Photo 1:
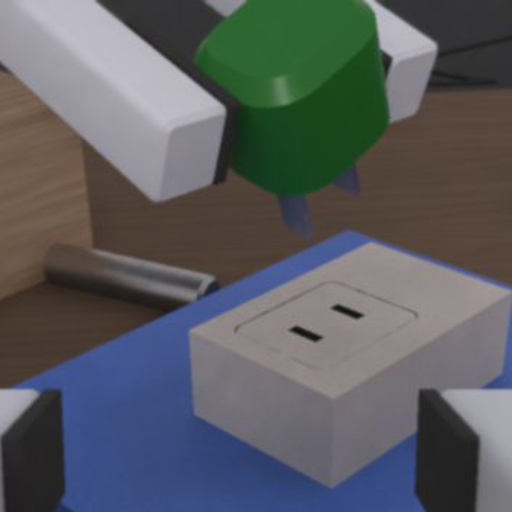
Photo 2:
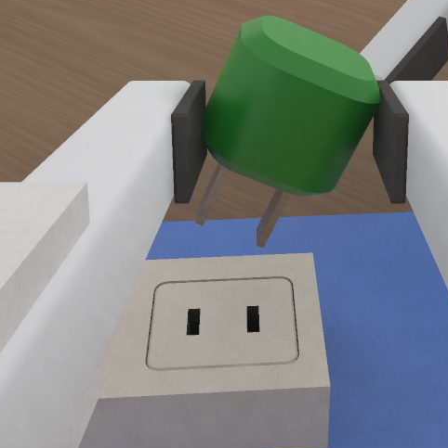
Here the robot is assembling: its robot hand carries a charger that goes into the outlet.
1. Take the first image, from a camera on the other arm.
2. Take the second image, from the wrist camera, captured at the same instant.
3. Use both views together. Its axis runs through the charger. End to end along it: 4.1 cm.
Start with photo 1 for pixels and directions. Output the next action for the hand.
Tilt the charger's top 10° right and 24° to the far side, pivoting on its tip. Roll it 4° counterclockwise, as seen from its top. Shift the charger 0.1 cm right and 0.2 cm to the far side. Then slide it straight in.
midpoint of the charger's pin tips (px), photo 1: (323, 210)
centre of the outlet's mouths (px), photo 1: (327, 322)
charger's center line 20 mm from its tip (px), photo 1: (304, 128)
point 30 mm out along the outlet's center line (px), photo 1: (330, 179)
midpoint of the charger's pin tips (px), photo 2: (229, 228)
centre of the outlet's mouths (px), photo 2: (223, 320)
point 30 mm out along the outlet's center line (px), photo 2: (216, 210)
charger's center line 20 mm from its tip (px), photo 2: (270, 144)
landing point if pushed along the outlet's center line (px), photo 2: (234, 317)
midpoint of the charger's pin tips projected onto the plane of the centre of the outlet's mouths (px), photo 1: (321, 327)
